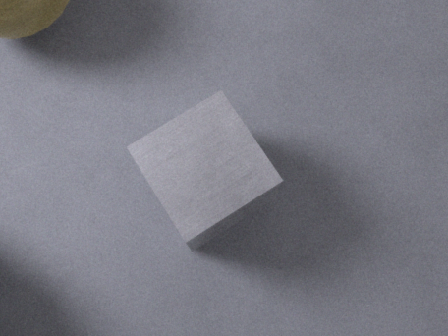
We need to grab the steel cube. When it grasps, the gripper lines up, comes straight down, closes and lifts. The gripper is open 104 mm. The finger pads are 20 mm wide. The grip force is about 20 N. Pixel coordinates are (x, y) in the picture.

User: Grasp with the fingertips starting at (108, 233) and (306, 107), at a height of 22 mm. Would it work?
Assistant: Yes
